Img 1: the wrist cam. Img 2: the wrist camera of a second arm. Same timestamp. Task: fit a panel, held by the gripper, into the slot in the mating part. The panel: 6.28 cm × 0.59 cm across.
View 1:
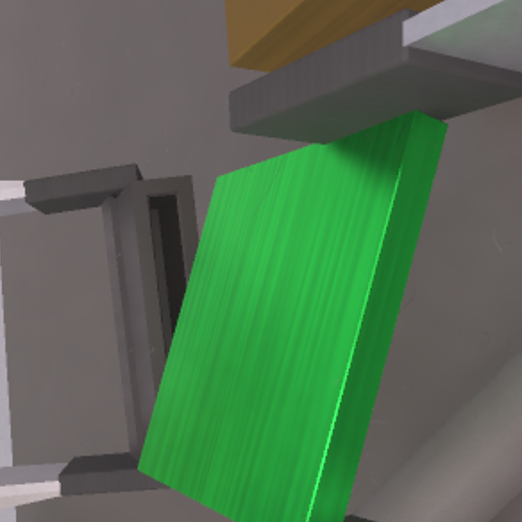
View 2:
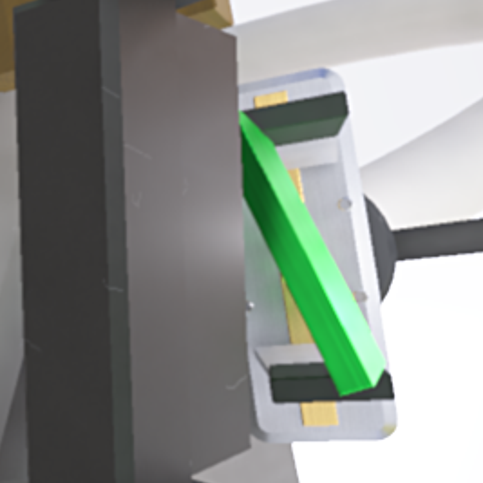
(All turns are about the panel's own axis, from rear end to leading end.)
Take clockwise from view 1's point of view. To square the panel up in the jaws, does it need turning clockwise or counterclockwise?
Counterclockwise
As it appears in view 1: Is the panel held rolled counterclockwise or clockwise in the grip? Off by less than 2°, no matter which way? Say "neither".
Clockwise
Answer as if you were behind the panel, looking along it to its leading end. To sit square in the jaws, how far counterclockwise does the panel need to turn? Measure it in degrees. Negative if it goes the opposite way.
16.3
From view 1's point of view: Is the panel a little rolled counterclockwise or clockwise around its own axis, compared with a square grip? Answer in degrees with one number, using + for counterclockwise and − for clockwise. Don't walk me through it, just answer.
-16.3
